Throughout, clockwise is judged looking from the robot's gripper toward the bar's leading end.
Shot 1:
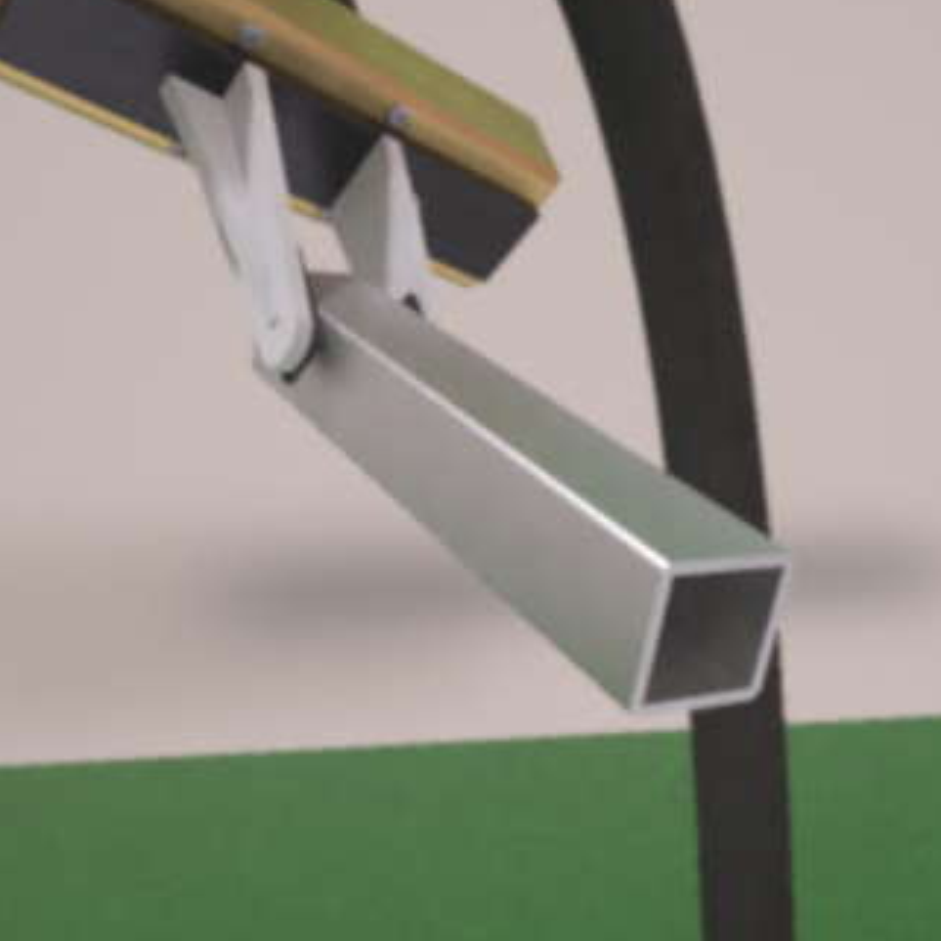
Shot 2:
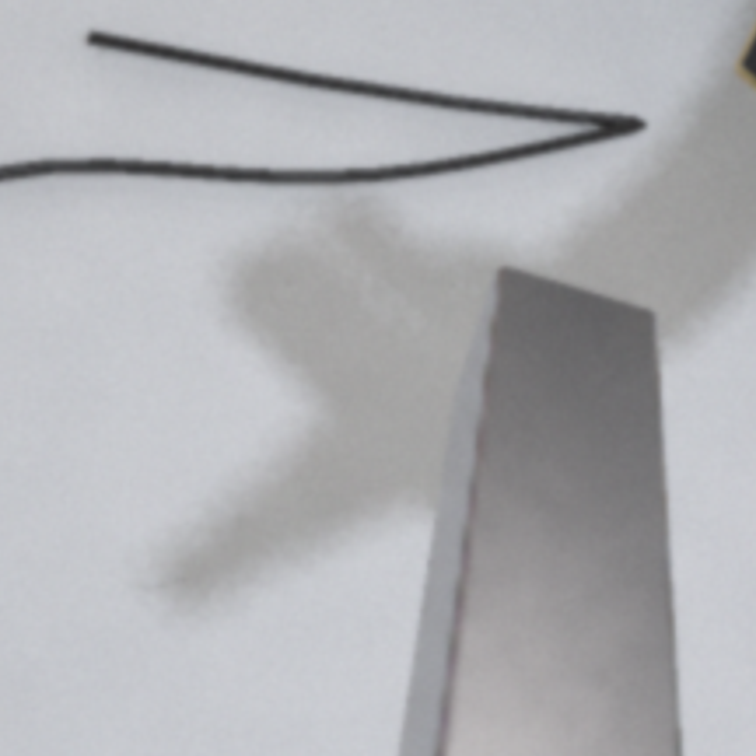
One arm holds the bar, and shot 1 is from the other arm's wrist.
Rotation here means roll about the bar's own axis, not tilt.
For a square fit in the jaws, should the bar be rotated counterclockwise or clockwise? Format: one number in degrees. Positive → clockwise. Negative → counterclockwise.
-18

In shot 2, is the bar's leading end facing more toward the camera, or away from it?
Away
